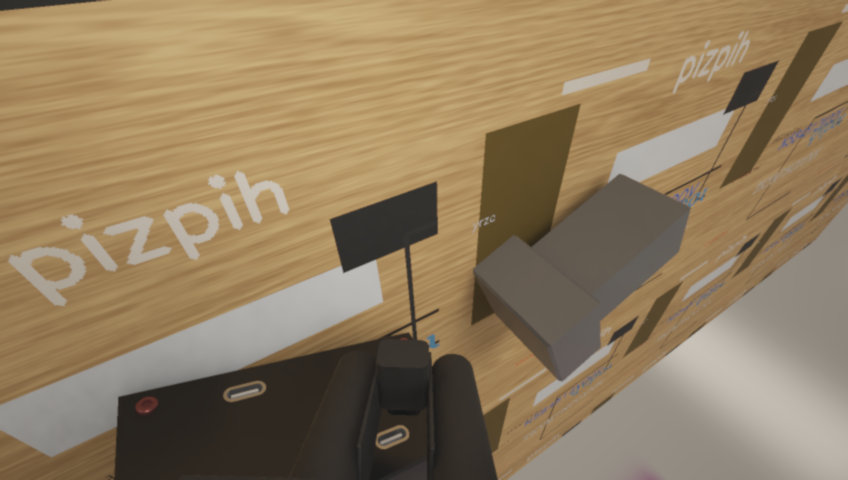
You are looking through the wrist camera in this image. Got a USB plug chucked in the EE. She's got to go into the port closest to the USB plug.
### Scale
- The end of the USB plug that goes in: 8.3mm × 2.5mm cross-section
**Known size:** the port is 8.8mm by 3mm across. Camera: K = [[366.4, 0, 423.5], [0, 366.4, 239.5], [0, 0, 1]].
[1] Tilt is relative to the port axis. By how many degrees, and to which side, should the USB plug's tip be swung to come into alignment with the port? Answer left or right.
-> 12 degrees, left

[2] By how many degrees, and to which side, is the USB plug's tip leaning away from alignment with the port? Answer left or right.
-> 12 degrees, right

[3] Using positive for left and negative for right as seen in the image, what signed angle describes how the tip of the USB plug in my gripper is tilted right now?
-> -12°

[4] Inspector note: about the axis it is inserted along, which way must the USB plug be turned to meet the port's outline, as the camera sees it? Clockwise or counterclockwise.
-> counterclockwise

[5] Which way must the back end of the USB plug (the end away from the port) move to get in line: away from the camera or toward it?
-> Away from the camera

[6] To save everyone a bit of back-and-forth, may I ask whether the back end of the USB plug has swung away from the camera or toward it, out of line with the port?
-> Toward

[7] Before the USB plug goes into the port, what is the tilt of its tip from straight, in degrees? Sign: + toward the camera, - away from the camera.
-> -14°
